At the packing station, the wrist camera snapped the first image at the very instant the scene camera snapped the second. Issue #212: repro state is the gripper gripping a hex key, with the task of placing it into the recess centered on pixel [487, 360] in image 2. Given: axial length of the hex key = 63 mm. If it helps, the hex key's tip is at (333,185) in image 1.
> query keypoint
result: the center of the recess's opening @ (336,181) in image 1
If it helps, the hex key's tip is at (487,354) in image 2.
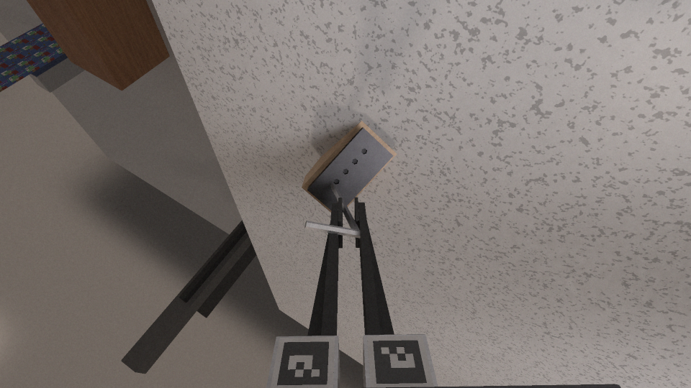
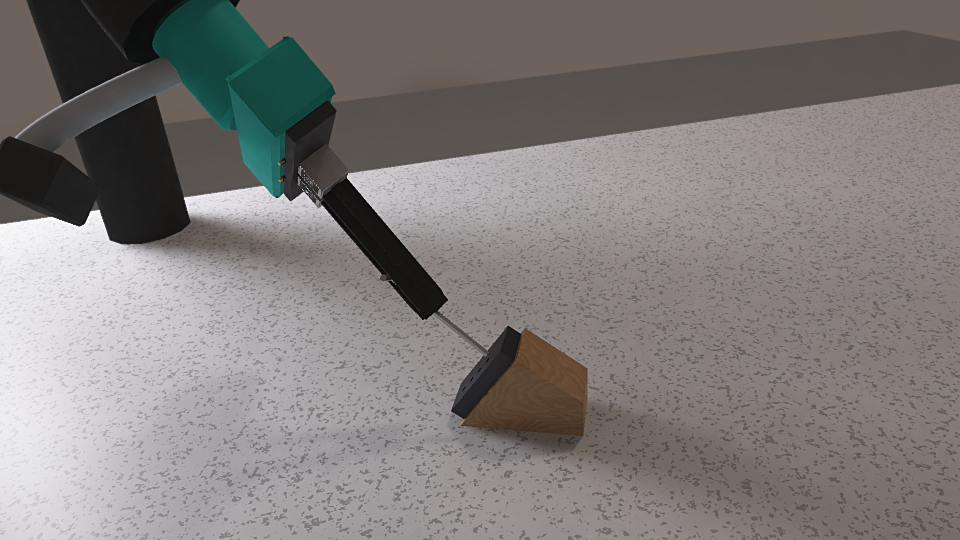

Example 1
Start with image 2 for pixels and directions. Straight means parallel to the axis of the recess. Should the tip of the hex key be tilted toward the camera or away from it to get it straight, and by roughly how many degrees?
Away from the camera, 9°
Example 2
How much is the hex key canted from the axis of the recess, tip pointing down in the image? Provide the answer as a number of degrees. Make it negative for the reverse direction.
6
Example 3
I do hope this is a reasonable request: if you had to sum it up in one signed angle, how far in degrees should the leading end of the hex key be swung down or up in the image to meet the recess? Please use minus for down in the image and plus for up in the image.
+6°
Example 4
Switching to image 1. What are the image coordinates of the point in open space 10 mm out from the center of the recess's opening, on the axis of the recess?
(337,185)
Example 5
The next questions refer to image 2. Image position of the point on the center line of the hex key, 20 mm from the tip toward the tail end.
(456,329)
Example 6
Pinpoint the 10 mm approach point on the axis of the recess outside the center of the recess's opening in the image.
(470,349)
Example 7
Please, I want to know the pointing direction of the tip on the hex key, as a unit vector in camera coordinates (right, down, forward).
[0.78, 0.62, -0.05]
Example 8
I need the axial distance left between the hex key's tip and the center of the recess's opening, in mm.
1.5
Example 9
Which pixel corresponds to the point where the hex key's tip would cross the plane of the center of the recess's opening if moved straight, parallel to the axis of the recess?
(490,356)
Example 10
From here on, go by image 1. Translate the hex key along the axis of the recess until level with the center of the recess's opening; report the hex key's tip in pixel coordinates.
(333,185)
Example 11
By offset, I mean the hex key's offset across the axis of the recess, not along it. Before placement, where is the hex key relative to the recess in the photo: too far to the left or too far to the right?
It's too far to the left.
